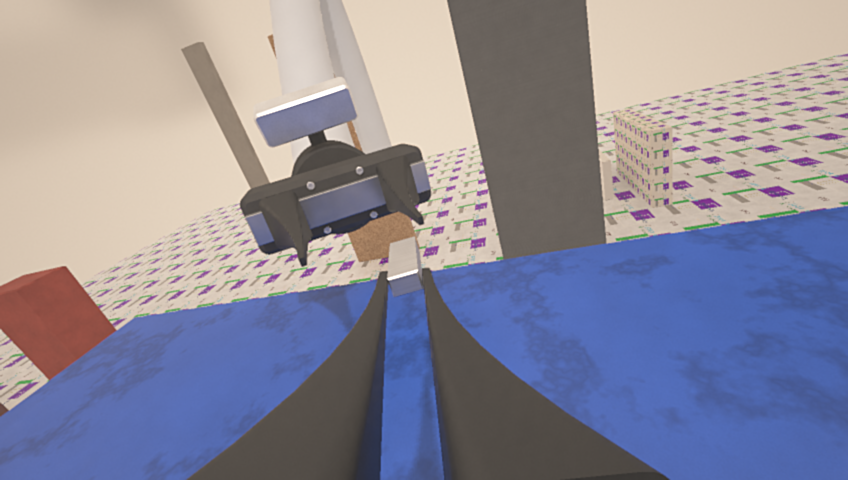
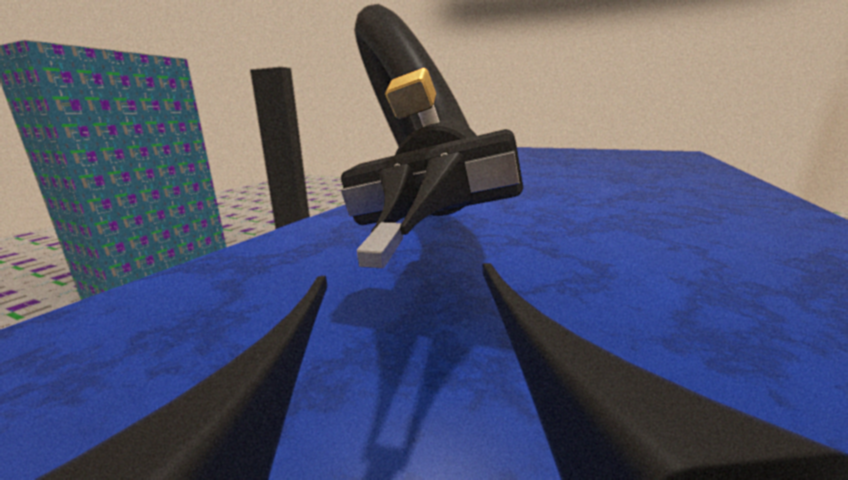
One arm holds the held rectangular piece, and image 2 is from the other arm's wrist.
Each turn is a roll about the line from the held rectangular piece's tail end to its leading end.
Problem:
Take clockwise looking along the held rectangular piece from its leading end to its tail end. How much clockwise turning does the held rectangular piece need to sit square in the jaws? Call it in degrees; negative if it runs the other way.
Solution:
-13

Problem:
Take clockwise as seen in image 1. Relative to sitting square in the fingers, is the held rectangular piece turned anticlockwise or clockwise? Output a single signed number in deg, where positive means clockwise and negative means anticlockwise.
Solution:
-13
